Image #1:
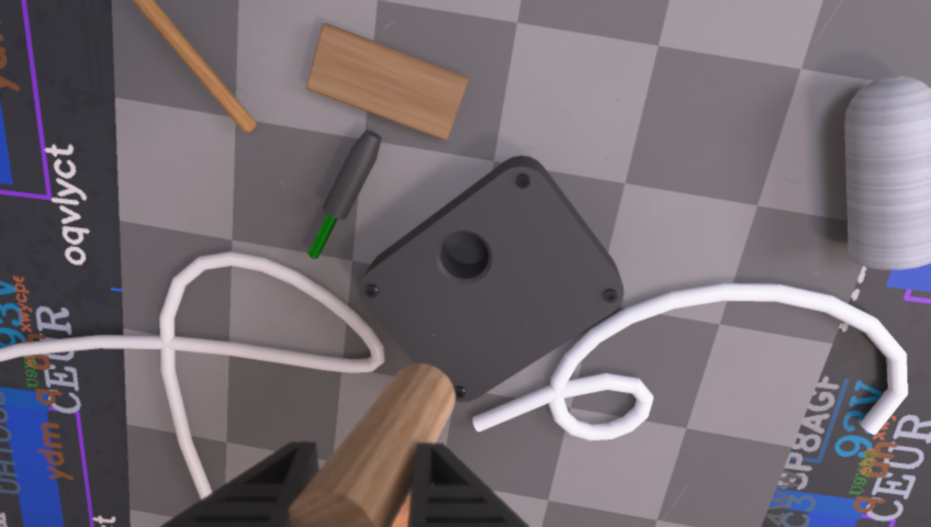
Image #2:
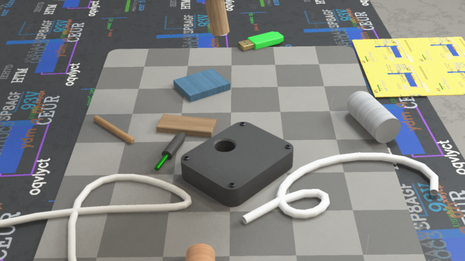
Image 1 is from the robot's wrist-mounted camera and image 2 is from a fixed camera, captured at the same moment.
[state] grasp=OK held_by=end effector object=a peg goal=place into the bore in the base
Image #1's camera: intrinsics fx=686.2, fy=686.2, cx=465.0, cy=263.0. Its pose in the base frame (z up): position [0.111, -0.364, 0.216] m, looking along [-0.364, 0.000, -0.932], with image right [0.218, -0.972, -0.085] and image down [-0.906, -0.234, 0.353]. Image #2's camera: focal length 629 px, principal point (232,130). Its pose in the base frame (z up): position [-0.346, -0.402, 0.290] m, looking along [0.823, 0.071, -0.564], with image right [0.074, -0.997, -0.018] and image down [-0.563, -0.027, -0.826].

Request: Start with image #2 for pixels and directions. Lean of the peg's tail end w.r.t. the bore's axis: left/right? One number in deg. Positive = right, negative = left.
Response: -7.8
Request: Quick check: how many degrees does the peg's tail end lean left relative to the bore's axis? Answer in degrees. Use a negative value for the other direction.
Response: 7.8
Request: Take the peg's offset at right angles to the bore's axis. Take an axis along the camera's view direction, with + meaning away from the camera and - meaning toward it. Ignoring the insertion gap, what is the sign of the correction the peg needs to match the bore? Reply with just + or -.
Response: -
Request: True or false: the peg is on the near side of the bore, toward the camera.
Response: False
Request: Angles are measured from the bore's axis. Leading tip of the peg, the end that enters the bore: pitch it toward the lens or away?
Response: Away
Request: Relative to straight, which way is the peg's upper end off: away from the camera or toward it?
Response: Its upper end is off away from the camera.
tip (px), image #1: (422,394)
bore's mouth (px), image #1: (464,257)
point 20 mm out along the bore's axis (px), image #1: (458,281)
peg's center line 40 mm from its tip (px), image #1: (342,517)
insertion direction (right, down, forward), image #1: [0.09, -0.35, 0.93]
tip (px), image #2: (220,32)
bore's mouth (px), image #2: (224,145)
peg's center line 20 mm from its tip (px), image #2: (215,3)
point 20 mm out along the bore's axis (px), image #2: (224,122)
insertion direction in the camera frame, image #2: [0.02, 0.83, 0.56]
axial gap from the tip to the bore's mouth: 90 mm
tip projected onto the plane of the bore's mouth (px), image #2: (223,140)
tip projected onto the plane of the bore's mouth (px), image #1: (464,240)
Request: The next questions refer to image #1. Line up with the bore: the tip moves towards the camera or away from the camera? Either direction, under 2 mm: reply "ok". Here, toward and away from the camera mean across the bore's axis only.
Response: away
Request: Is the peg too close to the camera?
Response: Yes.
